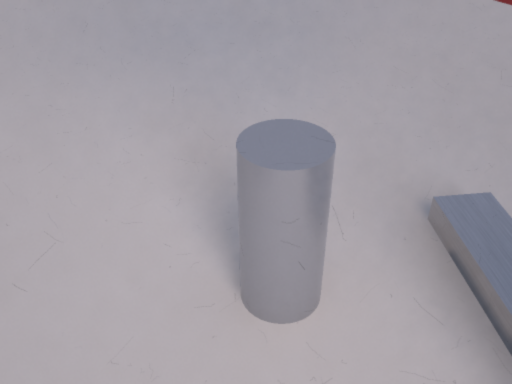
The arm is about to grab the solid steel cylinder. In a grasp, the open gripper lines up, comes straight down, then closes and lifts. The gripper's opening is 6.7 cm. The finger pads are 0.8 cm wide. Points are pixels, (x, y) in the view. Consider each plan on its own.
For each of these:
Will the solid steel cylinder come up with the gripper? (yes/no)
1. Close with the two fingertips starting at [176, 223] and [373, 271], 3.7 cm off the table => no
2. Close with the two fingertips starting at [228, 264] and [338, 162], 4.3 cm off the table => yes
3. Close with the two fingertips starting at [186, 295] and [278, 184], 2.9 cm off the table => no
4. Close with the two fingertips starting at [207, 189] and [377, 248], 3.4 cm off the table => yes
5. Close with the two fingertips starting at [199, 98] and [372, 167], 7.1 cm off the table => no
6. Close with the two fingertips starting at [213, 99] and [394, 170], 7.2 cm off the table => no
